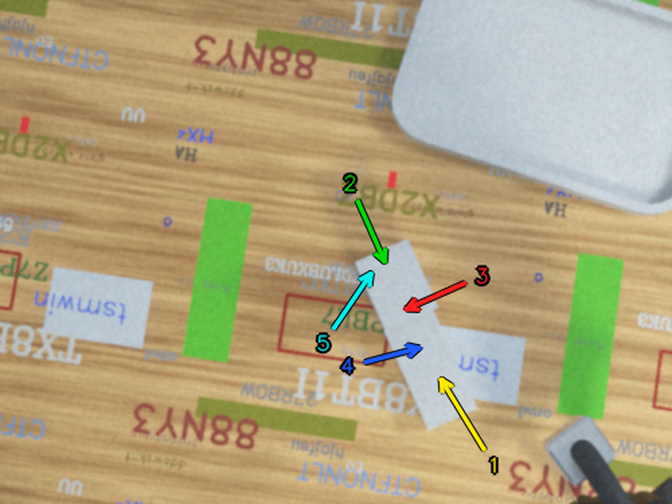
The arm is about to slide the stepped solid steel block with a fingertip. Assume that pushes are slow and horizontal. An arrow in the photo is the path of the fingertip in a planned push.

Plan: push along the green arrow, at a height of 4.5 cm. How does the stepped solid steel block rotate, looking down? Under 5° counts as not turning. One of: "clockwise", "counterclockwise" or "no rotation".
no rotation
